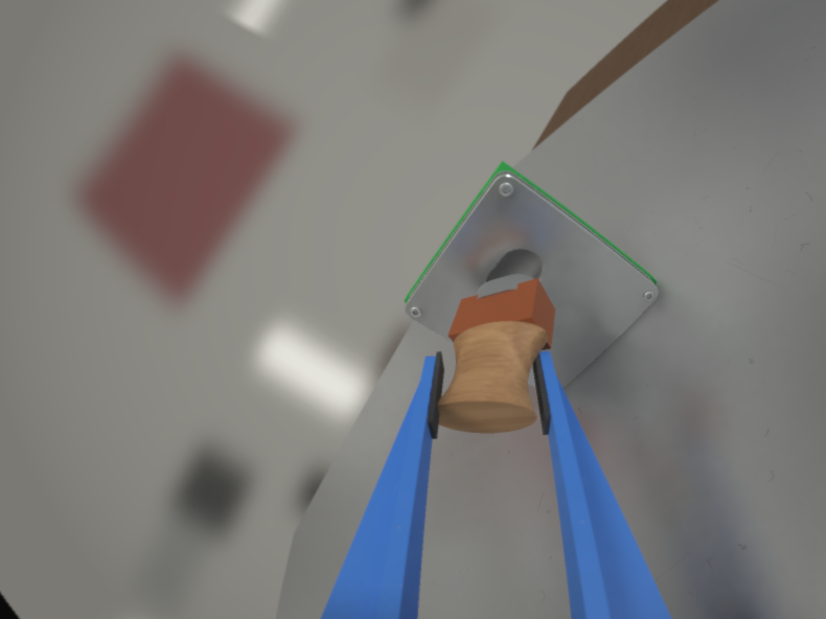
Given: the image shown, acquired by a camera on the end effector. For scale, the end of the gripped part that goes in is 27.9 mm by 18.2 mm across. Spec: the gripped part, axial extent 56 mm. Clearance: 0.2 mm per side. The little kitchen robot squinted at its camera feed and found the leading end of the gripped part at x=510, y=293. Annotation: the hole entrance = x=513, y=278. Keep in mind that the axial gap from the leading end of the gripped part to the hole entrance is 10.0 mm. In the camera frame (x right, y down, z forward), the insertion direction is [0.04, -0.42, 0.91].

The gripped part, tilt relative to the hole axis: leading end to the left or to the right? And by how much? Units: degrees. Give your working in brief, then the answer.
Leading end at x=510, y=293
50 mm back along its center line: x=483, y=401
If it were straight, that would be at x=513, y=380
The difference has a component of 31.9 px to the left
At about 3.36 px/mm, that's 31.9 / 3.36 = 9.5 mm
Its back end leans asin(9.5 / 50) = 11° that way, so its leading end points to the right
Answer: right, 11°
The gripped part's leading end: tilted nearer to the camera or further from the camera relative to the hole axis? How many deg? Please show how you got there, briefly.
Leading end at x=510, y=293
50 mm back along its center line: x=483, y=401
If it were straight, that would be at x=513, y=380
The difference has a component of 24.4 px further from the camera
At about 2.31 px/mm, that's 24.4 / 2.31 = 10.6 mm
Its back end leans asin(10.6 / 50) = 12° that way, so its leading end points nearer to the camera
Answer: nearer, 12°
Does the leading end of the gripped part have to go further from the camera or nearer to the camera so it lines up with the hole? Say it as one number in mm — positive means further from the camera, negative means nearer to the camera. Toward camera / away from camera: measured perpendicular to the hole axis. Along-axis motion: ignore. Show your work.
Leading end at x=510, y=293, hole at x=513, y=278
Gap along the axis ≈ 10.0 mm
Pushed straight in, it lands at x=509, y=281
Its miss has a component of 2.3 px further from the camera
Scale that way ≈ 2.08 px/mm
Offset = 2.3 / 2.08 = 1.1 mm
Answer: -1.1
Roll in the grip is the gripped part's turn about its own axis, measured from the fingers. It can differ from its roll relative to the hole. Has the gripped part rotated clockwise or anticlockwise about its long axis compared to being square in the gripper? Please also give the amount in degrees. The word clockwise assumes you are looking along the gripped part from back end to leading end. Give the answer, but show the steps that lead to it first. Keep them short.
Across its leading end, its midline runs from x=482, y=300 to x=540, y=285
Square in the fingers, that would run from x=478, y=289 to x=542, y=296
So it's rolled about 27° anticlockwise
Answer: anticlockwise, 27°
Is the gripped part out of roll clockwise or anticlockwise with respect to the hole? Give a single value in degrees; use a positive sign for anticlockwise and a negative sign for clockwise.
-27
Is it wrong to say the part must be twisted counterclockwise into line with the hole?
No
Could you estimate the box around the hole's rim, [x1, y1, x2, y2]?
[485, 250, 543, 305]
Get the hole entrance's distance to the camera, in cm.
15.5 cm
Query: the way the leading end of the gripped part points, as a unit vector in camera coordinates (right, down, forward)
[0.21, -0.60, 0.77]
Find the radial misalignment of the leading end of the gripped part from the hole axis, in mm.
2.2 mm
